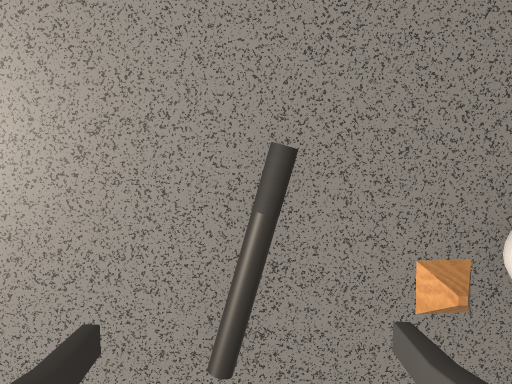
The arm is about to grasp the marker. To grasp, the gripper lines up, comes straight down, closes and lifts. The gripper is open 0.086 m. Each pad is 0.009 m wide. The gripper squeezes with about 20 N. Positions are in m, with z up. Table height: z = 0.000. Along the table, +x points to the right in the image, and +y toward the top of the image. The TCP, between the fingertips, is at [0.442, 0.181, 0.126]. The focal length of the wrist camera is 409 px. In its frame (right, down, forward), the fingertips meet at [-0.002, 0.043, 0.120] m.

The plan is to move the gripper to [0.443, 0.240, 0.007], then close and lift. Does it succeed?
Yes
